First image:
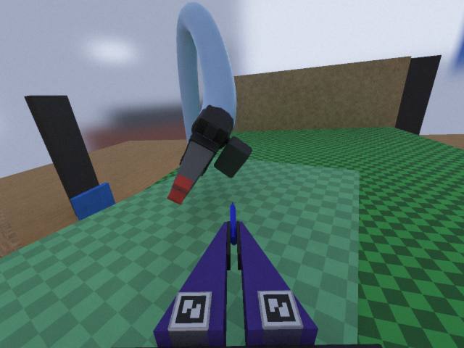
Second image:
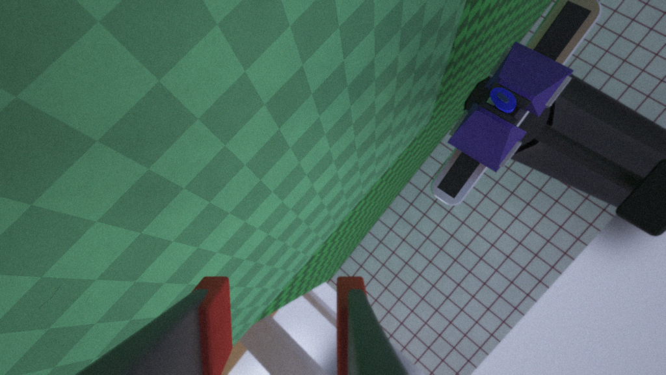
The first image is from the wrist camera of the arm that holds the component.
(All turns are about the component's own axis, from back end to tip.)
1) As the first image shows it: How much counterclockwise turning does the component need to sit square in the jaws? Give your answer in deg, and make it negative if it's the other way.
-8
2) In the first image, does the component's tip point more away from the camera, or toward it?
Away
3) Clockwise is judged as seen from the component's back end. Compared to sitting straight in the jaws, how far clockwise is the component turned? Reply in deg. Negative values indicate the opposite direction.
-8
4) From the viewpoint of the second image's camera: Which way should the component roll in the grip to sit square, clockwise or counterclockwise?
Counterclockwise
